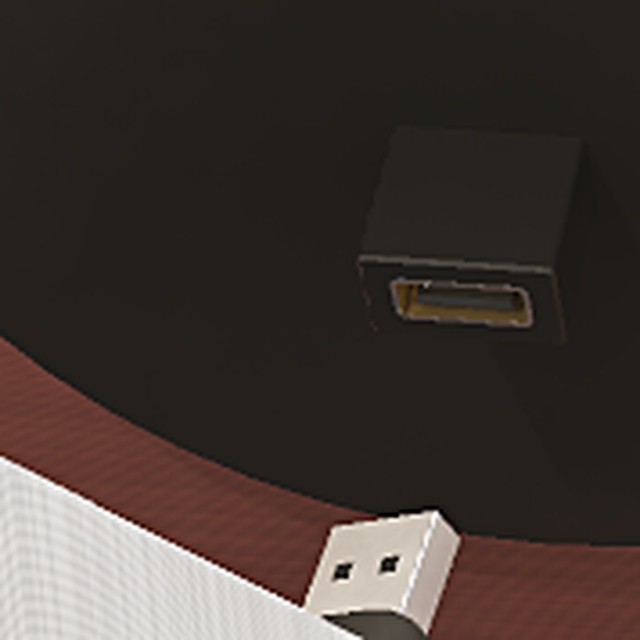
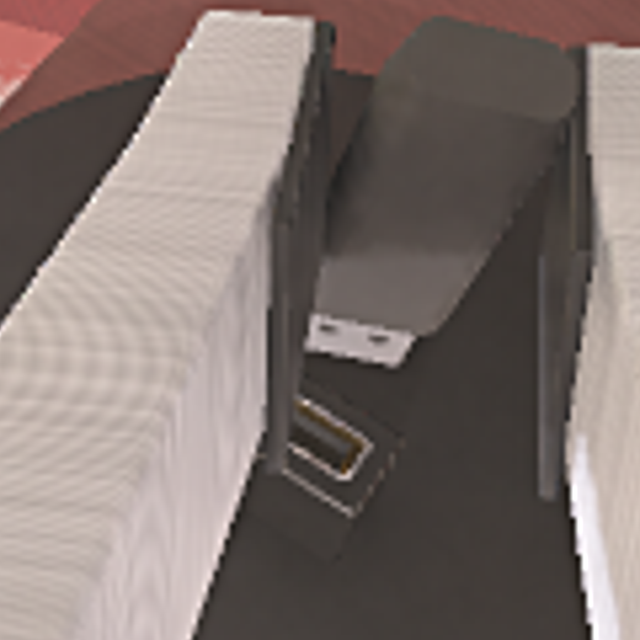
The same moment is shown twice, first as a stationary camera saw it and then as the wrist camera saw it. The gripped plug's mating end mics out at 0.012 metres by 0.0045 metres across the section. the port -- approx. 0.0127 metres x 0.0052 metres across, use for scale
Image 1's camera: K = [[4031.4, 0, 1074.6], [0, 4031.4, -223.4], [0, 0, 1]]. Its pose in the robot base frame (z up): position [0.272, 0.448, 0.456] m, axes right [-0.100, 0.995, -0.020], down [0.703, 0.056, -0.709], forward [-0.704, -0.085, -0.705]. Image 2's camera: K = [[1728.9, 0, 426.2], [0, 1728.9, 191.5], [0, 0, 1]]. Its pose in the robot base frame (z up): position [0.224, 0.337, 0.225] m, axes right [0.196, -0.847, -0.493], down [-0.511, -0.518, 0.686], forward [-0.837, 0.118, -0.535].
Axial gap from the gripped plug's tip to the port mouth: 27.6 mm
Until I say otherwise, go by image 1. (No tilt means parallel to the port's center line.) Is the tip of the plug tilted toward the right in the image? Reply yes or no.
yes
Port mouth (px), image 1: (462, 302)
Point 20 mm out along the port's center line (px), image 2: (337, 358)
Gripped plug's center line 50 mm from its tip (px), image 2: (480, 92)
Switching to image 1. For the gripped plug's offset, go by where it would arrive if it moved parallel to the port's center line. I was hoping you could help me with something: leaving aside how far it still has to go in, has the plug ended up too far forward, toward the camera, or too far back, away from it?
forward
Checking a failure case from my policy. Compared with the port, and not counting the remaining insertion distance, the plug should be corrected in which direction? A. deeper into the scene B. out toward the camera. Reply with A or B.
A
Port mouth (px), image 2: (311, 431)
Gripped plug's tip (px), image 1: (397, 531)
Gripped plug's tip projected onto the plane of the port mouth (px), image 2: (307, 439)
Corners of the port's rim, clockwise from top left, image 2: (278, 387), (367, 443), (345, 477), (254, 419)
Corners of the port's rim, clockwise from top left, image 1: (395, 282), (522, 291), (528, 323), (402, 314)
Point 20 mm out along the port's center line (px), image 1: (418, 471)
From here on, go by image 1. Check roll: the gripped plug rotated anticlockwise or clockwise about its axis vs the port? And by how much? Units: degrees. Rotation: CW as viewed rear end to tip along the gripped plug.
Anticlockwise, 25.1°
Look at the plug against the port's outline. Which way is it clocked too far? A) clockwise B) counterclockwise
B
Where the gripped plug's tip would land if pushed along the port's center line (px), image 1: (458, 295)
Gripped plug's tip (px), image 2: (344, 336)
